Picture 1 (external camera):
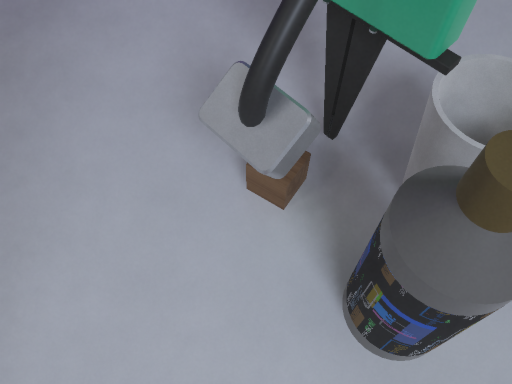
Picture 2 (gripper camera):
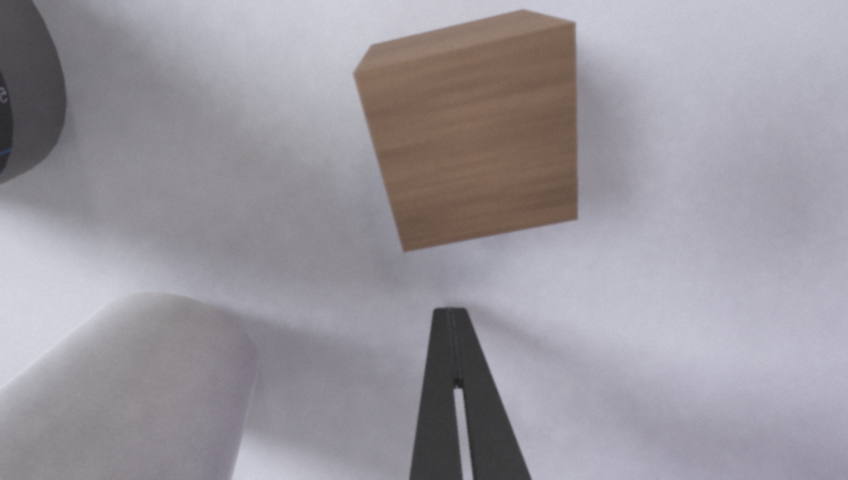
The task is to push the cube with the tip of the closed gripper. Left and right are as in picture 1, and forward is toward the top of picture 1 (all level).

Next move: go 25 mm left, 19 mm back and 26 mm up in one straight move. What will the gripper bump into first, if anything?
Nothing
